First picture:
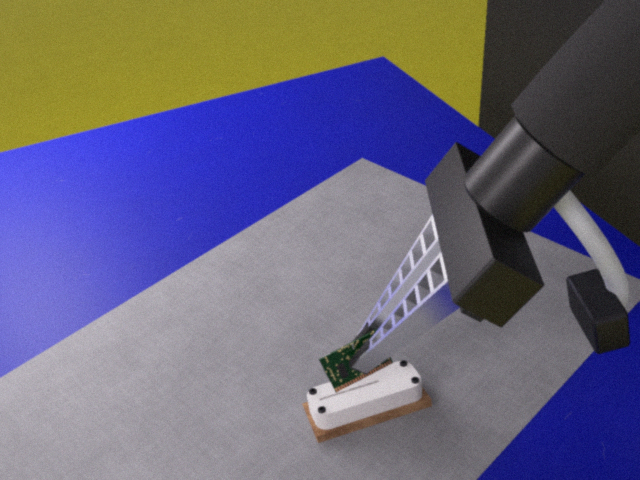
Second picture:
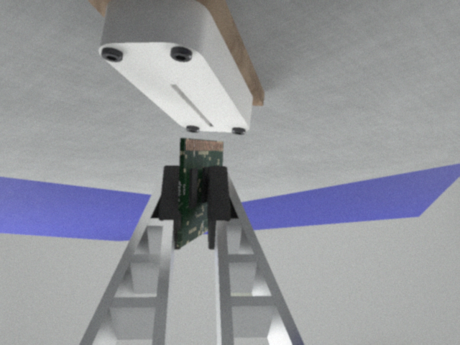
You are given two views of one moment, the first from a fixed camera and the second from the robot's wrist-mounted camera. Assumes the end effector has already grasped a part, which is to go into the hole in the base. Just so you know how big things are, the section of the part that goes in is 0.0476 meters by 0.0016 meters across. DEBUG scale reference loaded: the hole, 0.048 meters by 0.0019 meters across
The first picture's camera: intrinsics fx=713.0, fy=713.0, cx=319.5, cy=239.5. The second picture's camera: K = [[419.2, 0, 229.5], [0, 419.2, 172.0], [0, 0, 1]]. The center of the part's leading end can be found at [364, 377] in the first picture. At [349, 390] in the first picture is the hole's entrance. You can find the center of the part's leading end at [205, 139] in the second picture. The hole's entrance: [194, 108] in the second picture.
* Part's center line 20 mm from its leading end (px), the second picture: [203, 193]
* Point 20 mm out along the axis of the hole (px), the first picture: [346, 369]
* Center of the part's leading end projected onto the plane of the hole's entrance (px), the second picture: [210, 100]
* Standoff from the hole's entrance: 15 mm
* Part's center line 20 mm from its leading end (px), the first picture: [355, 358]
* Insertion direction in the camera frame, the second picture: [0.12, -0.98, 0.18]

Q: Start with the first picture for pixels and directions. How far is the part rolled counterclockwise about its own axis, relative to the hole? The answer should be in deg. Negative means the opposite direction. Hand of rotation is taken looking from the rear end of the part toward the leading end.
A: -1

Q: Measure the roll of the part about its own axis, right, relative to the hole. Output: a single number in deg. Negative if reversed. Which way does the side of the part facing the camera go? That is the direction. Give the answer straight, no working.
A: -1

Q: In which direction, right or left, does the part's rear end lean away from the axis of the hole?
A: Left

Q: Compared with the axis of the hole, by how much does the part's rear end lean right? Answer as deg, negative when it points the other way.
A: -14
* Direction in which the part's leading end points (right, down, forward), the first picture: [0.35, 0.78, 0.52]
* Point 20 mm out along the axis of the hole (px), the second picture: [188, 156]

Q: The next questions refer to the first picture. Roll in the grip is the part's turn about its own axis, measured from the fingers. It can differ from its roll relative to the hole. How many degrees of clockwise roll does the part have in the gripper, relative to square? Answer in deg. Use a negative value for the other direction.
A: -19
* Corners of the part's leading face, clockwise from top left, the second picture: [180, 137], [185, 137], [223, 141], [219, 141]
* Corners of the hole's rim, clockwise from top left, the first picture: [319, 398], [378, 380], [379, 381], [320, 400]

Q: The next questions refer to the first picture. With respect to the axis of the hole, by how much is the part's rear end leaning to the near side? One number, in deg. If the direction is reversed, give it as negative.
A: 5

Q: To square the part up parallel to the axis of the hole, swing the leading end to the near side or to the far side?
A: Near side
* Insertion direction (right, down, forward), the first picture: [0.13, 0.88, 0.47]

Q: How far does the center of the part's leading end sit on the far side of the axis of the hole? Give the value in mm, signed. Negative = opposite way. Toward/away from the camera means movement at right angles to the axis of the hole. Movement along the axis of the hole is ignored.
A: -6

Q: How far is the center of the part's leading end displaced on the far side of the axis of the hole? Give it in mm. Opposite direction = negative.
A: -6
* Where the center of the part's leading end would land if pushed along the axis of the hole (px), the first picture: [366, 393]
